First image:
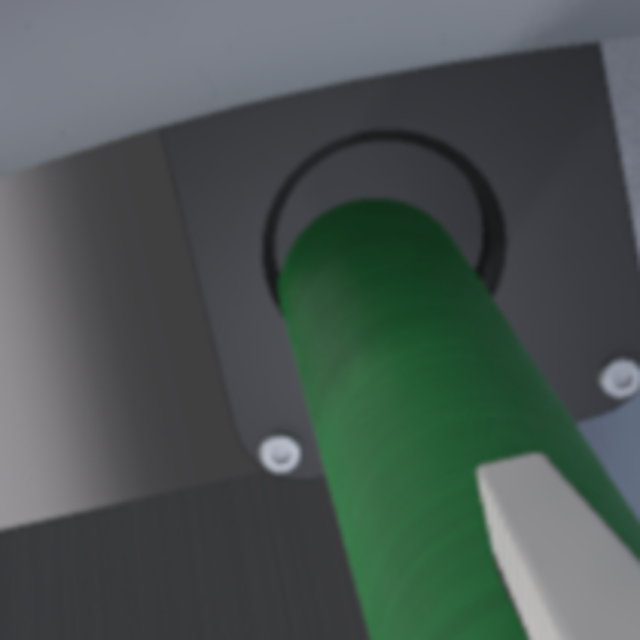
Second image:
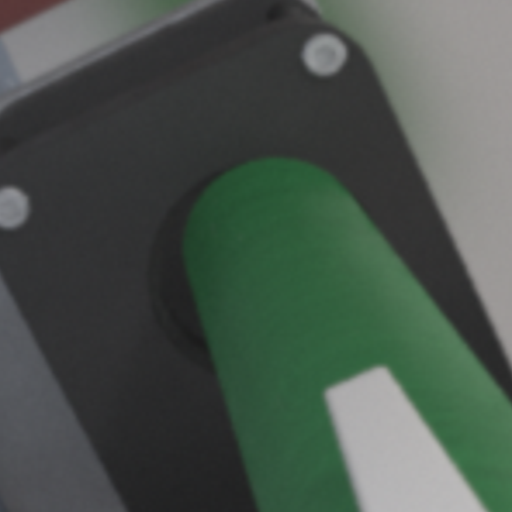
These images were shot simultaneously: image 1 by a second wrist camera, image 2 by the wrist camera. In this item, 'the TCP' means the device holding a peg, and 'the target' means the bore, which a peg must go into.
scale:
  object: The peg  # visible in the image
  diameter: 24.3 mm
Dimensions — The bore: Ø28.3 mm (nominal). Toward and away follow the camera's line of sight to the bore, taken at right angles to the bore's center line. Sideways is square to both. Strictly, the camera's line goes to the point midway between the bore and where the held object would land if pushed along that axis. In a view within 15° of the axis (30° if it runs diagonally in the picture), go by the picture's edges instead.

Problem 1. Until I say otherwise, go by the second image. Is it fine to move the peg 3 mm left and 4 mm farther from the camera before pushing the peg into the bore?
Not yet. Swing the peg's rear end 2 degrees farther from the camera, pivoting on its tip. Then make that move, and guide it straight in.
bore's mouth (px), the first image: (383, 249)
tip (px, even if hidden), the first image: (369, 282)
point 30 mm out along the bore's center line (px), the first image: (414, 313)
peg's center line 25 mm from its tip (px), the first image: (397, 344)
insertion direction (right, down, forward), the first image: [0.04, -0.26, 0.96]
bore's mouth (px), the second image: (265, 274)
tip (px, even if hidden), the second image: (272, 242)
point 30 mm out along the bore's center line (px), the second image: (304, 349)
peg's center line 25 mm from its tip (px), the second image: (299, 295)
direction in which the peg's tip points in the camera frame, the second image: [0.02, -0.22, 0.98]
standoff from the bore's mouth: 1 mm
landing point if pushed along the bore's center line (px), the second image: (271, 241)
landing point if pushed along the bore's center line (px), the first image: (369, 281)
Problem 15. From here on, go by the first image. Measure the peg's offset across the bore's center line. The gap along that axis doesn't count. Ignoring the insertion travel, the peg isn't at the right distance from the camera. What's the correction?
Bring it closer to the camera.
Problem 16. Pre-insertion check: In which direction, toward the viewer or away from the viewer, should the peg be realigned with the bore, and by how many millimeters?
Toward the viewer, 3 mm
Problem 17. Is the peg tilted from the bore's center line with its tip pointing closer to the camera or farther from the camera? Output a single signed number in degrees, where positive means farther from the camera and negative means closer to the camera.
-2
